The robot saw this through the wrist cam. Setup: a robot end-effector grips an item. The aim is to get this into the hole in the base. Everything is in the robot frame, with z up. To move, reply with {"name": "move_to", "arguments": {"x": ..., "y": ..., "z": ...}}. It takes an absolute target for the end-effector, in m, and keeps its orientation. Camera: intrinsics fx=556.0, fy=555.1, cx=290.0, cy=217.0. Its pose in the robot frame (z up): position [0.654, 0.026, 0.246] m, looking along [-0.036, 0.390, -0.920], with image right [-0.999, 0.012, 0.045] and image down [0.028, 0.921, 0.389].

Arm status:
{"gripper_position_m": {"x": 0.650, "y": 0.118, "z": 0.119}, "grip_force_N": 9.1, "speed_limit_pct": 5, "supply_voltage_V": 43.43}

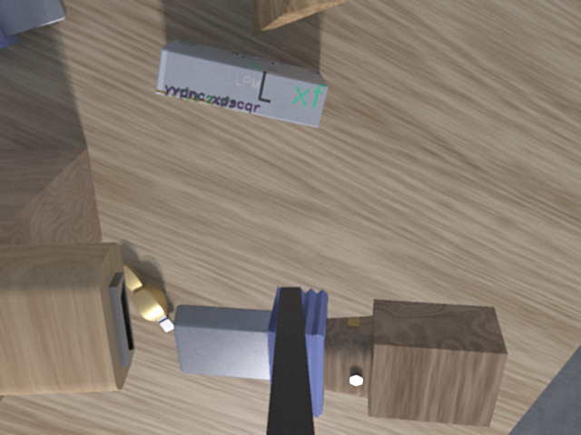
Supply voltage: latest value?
43.43 V
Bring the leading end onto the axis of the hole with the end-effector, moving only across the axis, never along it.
{"name": "move_to", "arguments": {"x": 0.650, "y": 0.119, "z": 0.105}}
